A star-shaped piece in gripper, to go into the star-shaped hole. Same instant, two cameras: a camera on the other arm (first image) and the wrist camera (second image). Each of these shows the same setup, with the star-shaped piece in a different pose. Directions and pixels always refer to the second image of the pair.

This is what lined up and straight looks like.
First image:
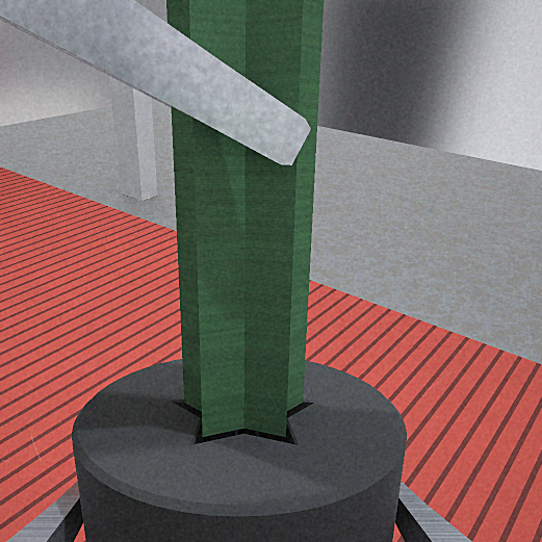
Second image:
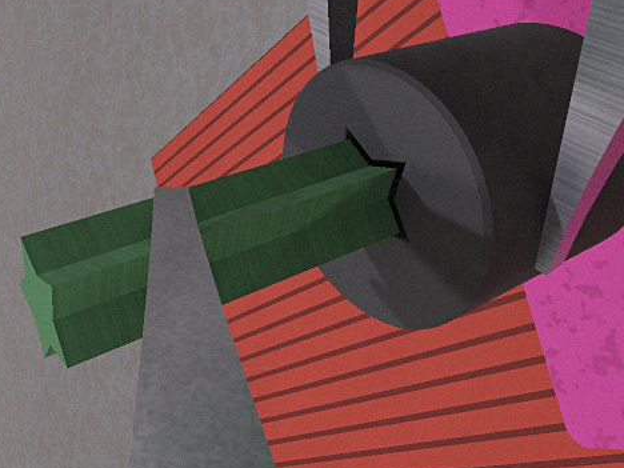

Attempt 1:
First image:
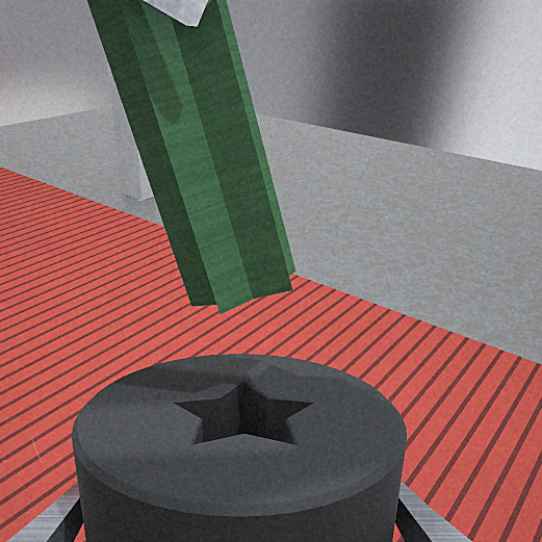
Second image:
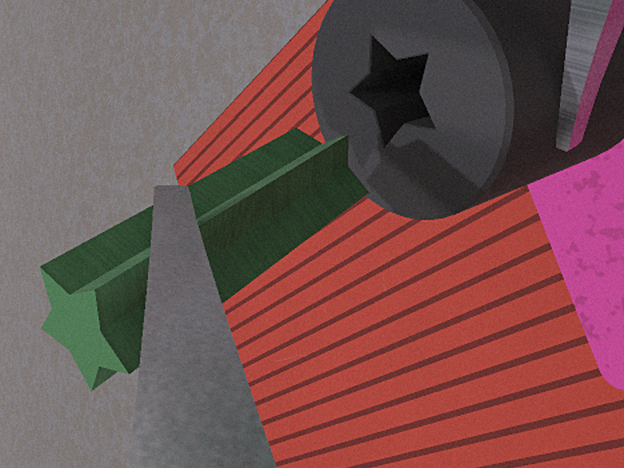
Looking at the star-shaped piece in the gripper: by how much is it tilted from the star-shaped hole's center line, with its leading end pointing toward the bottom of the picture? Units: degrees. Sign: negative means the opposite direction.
-9
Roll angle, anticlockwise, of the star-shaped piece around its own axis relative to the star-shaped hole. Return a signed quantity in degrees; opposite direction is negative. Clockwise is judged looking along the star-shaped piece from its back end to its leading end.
10
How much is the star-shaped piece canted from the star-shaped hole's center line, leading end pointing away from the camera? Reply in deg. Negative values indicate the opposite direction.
14
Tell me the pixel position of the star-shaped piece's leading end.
(324, 169)
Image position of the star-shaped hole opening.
(391, 92)
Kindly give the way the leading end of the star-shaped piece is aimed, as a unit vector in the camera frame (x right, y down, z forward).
[0.66, -0.33, 0.67]

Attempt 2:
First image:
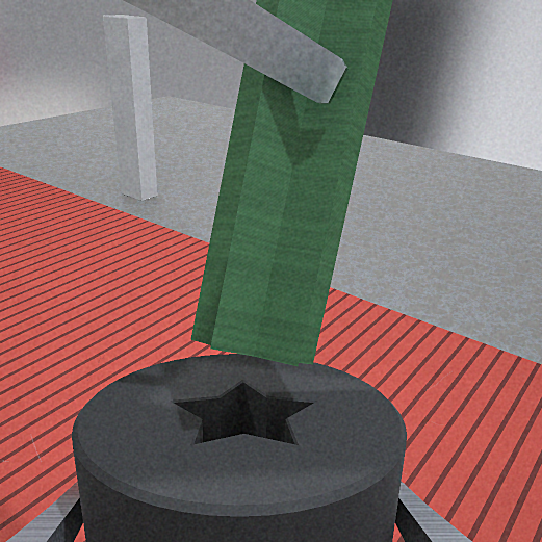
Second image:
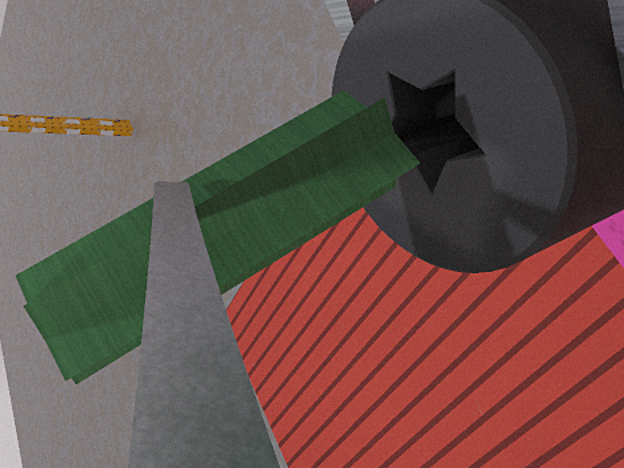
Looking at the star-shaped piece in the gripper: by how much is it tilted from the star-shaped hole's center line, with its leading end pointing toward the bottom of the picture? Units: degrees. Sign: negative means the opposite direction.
-13
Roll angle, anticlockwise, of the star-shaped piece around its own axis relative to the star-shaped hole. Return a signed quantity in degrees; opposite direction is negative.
-2
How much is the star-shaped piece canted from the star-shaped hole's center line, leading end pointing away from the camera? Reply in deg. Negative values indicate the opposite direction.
-16
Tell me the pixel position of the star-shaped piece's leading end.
(378, 136)
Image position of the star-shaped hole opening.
(424, 128)
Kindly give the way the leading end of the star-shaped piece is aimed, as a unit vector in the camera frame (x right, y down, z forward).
[0.85, -0.47, 0.22]

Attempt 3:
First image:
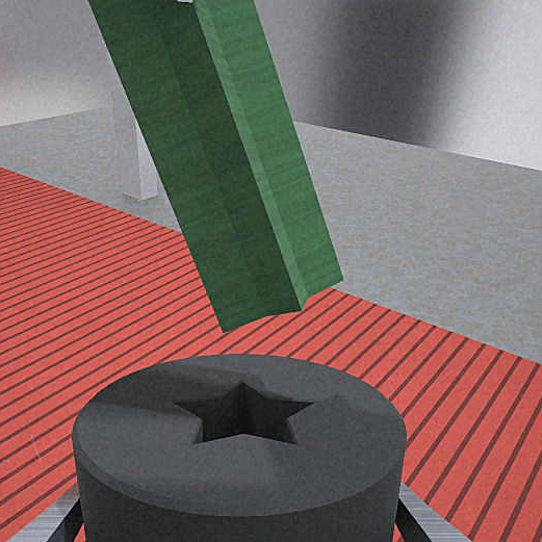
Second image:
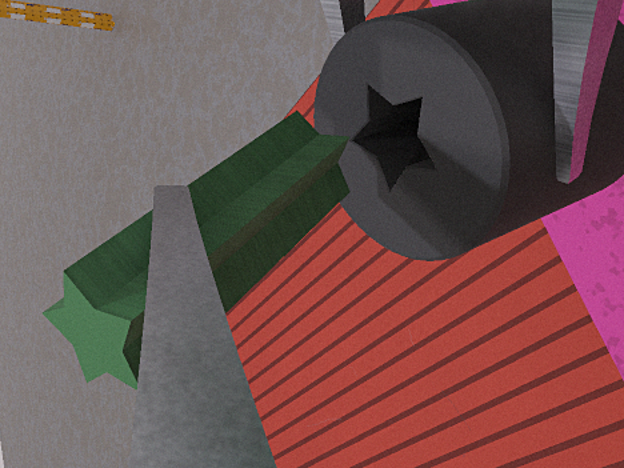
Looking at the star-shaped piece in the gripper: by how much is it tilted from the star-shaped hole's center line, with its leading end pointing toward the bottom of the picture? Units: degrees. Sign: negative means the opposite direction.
-14
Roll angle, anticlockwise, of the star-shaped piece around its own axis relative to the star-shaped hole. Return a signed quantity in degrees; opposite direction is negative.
-20
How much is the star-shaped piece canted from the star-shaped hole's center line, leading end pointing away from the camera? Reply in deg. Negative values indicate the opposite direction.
17
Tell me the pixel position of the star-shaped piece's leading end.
(312, 157)
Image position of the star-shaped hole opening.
(391, 137)
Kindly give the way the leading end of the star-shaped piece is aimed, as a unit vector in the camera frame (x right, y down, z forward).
[0.60, -0.38, 0.71]

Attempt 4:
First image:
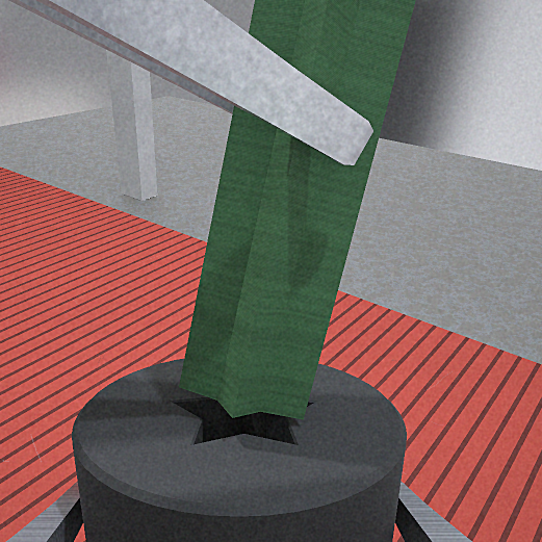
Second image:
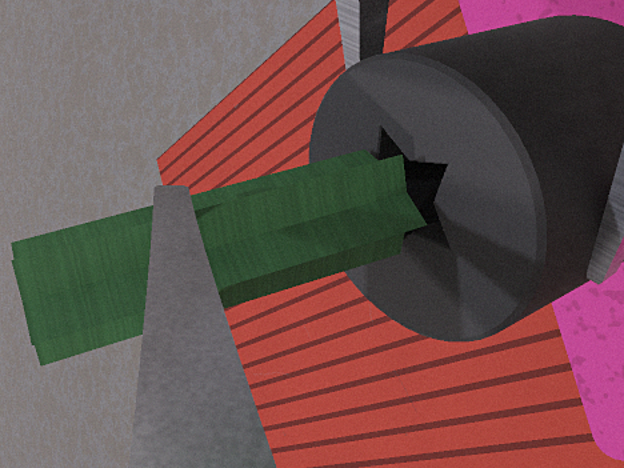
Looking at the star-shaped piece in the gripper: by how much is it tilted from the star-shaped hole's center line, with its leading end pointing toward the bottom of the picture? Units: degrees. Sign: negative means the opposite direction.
4
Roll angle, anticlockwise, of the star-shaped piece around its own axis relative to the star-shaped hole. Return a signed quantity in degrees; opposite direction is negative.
26
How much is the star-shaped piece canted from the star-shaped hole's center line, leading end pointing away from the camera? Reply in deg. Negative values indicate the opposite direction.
-14
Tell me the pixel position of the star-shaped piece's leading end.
(390, 197)
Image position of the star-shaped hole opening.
(400, 194)
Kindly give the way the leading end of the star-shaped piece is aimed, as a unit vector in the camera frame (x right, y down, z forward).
[0.94, -0.23, 0.25]
